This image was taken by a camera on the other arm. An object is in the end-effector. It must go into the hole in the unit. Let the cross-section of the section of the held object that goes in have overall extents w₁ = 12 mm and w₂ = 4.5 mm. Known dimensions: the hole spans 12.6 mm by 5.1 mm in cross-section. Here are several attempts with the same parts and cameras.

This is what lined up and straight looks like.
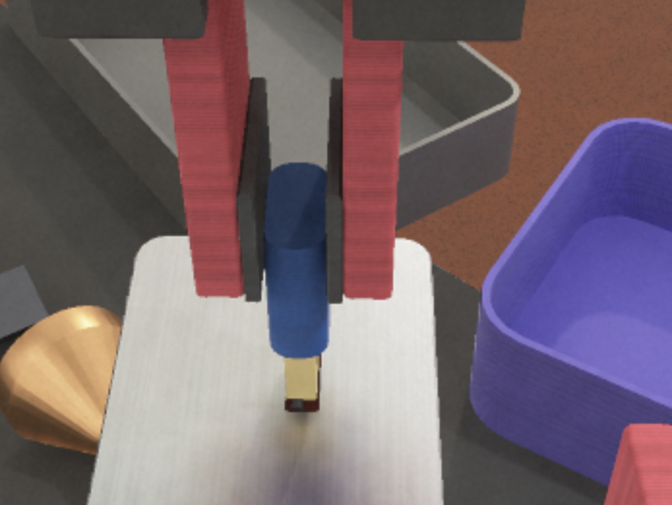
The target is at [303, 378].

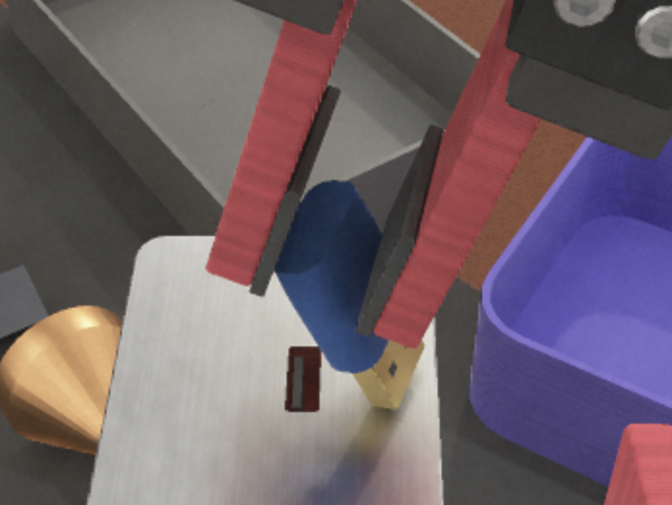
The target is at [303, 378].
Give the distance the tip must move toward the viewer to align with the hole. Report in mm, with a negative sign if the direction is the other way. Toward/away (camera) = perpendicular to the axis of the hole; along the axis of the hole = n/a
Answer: -1
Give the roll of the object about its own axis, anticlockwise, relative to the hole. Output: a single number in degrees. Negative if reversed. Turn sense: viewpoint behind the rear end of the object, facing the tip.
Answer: -23
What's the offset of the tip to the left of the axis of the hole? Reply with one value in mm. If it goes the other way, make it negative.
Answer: -14
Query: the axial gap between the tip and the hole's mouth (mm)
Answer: 2 mm

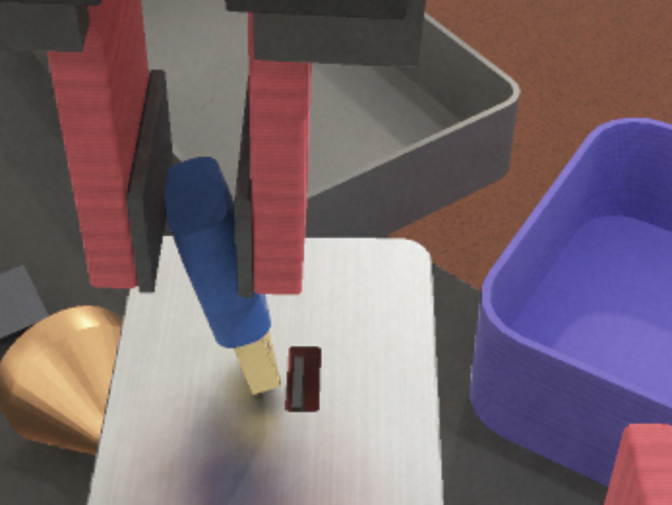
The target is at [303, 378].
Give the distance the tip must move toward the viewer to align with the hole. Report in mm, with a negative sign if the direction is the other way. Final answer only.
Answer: +2
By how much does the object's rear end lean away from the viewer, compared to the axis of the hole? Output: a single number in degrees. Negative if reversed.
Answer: +5
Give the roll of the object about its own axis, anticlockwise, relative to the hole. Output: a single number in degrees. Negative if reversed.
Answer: +13
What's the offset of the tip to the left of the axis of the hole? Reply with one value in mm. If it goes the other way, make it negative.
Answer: +6
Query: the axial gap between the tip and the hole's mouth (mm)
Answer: 2 mm

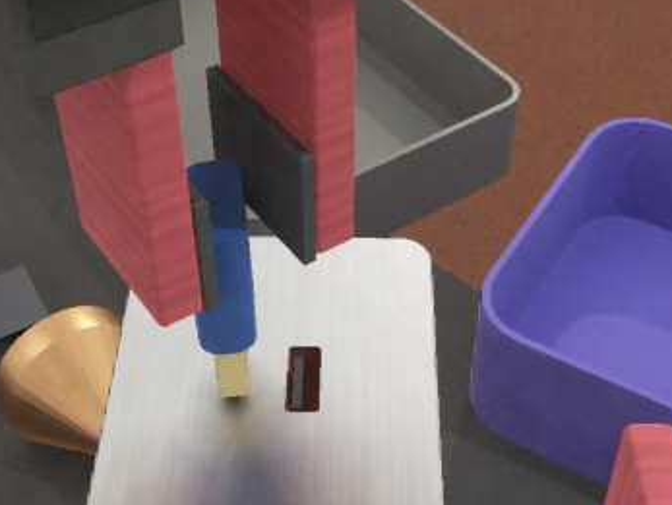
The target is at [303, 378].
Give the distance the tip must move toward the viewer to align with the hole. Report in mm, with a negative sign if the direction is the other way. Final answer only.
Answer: +2
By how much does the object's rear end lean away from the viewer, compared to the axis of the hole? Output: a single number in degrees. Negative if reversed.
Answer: +1
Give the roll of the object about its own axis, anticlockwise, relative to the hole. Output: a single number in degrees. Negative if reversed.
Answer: +7
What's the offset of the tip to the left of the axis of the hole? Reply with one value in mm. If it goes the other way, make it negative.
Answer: +10
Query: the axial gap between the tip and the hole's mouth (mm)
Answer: 1 mm

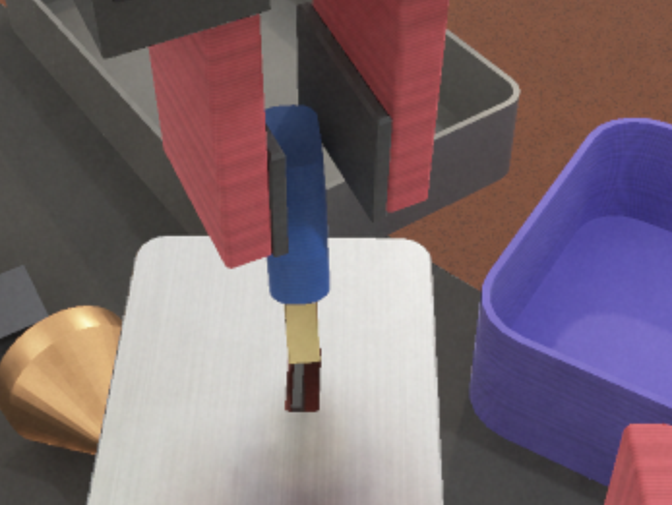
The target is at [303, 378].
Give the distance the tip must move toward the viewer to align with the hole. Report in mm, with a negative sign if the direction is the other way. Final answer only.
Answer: 0
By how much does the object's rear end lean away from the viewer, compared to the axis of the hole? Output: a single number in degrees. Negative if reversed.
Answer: +11
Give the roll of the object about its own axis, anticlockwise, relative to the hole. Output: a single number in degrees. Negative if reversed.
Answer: +6
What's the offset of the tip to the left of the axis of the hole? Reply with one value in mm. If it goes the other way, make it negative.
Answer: 0
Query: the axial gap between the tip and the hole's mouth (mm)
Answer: 10 mm

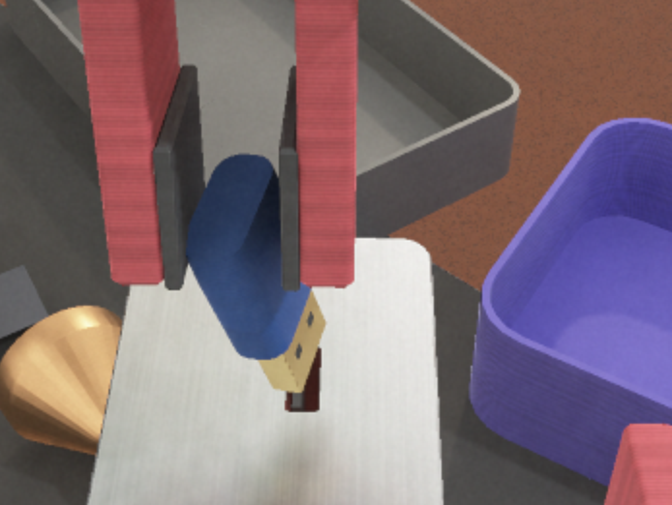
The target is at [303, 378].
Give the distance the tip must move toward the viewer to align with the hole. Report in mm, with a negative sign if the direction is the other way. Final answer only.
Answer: -5
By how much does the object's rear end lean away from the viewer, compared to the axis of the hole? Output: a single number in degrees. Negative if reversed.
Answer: -6
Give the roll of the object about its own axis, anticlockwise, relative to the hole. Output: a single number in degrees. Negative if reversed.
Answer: -17
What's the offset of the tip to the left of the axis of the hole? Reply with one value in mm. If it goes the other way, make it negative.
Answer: 0
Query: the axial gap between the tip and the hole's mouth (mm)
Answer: 11 mm

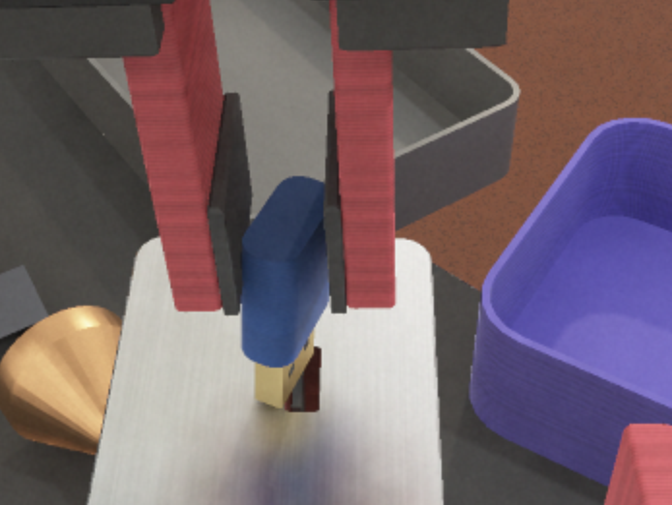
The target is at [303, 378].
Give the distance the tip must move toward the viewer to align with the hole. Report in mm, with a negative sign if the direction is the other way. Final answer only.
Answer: 0
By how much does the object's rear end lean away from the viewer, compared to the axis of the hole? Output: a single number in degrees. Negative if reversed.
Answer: -1
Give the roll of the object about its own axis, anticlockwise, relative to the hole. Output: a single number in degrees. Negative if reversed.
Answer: -22
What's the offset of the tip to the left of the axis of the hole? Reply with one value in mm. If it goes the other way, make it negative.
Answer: +3
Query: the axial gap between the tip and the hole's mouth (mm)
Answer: 1 mm

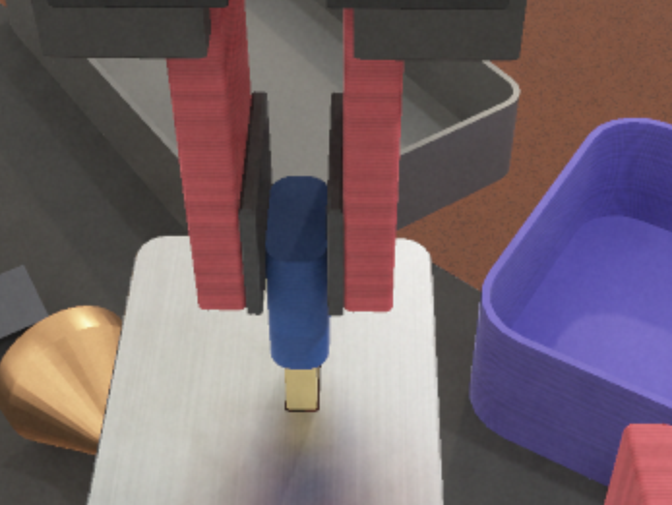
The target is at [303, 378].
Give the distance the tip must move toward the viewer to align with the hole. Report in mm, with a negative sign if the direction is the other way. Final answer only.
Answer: 0
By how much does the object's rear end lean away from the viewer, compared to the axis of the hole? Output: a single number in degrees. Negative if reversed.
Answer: 0
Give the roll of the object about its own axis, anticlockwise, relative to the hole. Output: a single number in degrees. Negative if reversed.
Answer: 0
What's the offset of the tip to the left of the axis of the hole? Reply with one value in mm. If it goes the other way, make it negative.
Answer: 0
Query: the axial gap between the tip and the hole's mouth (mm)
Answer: 0 mm
